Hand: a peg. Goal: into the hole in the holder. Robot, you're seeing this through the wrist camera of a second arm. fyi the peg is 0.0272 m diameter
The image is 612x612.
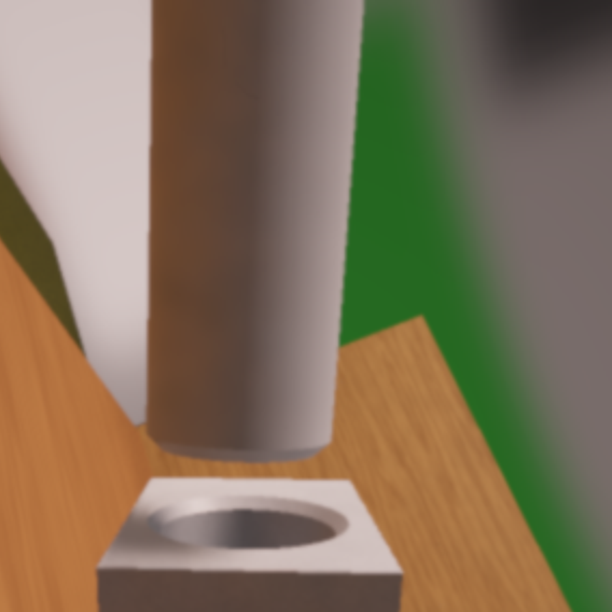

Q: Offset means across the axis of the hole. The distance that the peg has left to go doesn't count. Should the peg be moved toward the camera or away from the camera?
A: away from the camera
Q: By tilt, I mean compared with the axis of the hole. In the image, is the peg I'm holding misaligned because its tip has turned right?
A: No
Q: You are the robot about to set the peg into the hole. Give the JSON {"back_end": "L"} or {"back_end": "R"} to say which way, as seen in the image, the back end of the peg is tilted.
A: {"back_end": "R"}
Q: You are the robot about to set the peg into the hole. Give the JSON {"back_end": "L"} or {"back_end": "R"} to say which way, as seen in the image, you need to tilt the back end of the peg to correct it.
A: {"back_end": "L"}
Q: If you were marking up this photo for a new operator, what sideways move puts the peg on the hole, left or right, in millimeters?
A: Right, 2 mm
